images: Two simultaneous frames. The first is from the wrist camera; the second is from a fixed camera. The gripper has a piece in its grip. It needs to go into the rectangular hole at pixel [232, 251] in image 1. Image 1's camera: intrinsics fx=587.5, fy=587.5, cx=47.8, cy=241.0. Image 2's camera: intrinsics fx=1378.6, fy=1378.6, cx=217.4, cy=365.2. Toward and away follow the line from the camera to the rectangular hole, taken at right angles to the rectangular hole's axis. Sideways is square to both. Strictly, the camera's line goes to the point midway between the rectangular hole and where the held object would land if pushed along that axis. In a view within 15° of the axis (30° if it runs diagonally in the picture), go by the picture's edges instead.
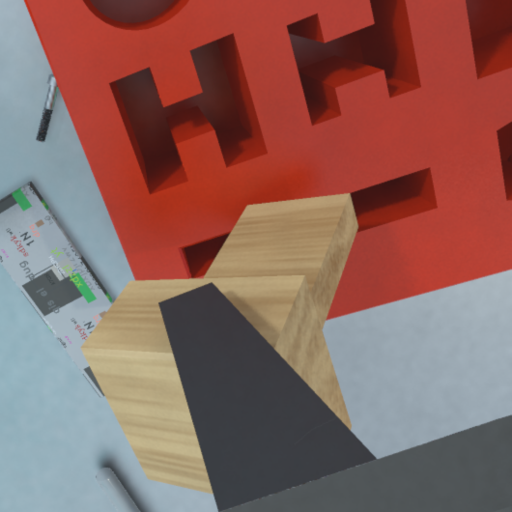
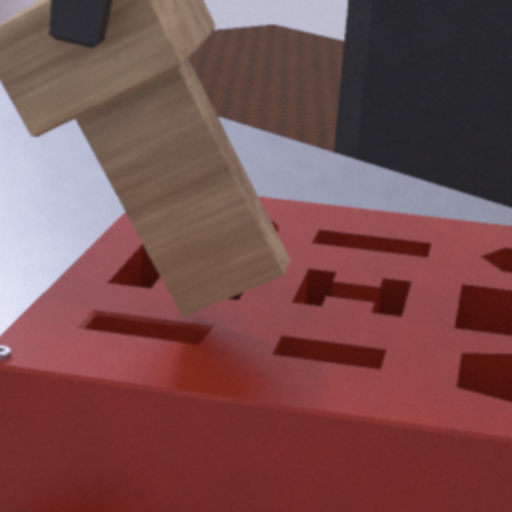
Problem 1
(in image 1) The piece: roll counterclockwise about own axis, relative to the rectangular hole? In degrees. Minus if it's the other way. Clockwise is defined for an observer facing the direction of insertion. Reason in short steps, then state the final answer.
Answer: Across its tip, its midline runs from (252, 220) to (354, 210)
Matched to the rectangular hole, that would run from (252, 219) to (354, 210)
So it's rolled about 1° counterclockwise
Answer: 1
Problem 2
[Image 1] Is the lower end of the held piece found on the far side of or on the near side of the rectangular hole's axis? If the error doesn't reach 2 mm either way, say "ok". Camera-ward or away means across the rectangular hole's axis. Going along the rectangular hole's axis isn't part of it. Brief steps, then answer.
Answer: Image 1: tip at (300, 215), rectangular hole at (232, 251)
Image 2: tip at (236, 288), rectangular hole at (145, 327)
Let g be the gap along the axis, d the offset away from image 1's camera, and s the offset to the right in image 1
s ≈ 23.1 mm
In image 1 it looks -2.3 mm out along the axis: 0.44 g + 0.89 d - 0.11 s = -2.3
In image 2 it looks 11.1 mm out along the axis: 0.93 g - 0.37 d - 0.01 s = 11.1
Solving: g = 10.3 mm, d = -4.8 mm
Answer: near side
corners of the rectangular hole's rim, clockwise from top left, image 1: (181, 249), (274, 219), (284, 252), (192, 280)
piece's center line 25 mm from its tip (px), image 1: (277, 262)
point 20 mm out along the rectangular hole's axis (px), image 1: (244, 278)
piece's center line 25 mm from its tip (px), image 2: (192, 204)
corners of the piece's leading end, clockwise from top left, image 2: (191, 300), (290, 259), (284, 275), (182, 317)
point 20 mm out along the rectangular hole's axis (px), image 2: (148, 254)
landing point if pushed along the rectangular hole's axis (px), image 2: (234, 325)
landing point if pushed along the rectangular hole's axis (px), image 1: (291, 204)
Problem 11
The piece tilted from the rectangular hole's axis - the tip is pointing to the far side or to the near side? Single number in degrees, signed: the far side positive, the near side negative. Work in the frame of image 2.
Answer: -3
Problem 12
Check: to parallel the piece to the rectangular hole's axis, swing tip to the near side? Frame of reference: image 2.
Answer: no
